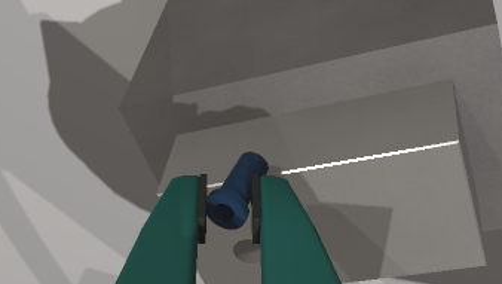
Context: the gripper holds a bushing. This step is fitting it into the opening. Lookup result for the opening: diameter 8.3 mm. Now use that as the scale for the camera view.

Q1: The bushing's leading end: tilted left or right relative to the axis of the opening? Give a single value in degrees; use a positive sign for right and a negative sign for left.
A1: 14

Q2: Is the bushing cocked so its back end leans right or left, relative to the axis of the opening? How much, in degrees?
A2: 14 deg left

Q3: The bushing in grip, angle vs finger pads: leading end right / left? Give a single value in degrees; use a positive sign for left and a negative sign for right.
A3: -23

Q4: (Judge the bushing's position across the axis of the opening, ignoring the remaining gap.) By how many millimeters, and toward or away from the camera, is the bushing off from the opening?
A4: 29.2 mm toward the camera.

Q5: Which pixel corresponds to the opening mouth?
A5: (249, 251)

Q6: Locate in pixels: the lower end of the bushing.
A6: (253, 164)

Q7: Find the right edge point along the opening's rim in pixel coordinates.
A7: (266, 255)

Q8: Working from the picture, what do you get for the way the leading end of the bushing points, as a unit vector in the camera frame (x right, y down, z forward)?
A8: [0.38, -0.60, 0.70]

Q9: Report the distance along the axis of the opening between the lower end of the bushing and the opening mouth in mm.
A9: 2.1 mm

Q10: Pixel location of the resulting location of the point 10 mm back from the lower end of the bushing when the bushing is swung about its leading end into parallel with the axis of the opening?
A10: (247, 195)

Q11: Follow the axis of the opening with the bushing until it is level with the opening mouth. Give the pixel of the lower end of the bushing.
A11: (255, 158)
